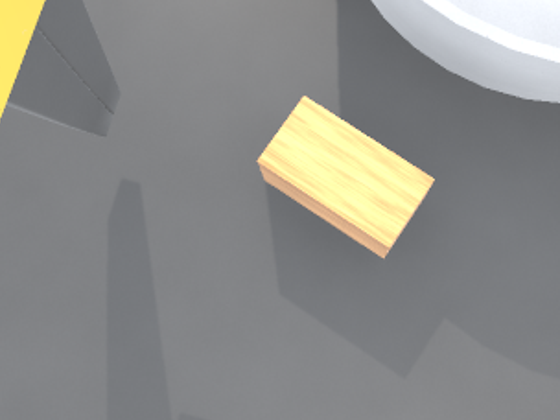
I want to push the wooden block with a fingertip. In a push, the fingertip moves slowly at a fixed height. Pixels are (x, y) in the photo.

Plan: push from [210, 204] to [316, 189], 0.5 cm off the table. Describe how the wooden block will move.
It slides, and turns clockwise by about 15° (seen from above).
